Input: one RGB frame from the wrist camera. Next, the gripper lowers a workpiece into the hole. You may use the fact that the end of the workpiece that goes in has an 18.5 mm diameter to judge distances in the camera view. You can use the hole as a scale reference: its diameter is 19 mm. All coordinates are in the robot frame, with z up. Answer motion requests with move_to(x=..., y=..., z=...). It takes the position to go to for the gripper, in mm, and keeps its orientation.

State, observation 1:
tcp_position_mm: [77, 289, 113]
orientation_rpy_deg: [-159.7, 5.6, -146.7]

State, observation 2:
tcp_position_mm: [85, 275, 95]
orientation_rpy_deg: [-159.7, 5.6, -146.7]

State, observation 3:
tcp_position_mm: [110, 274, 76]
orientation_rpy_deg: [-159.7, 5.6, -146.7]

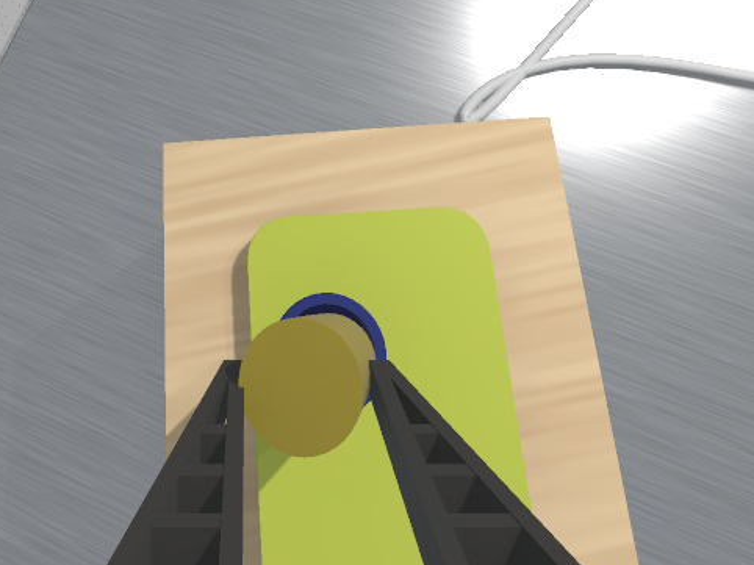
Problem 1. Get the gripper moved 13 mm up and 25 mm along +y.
move_to(x=110, y=299, z=89)
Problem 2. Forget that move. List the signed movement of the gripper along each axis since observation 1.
[33, -15, -37]
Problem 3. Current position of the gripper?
[110, 274, 76]
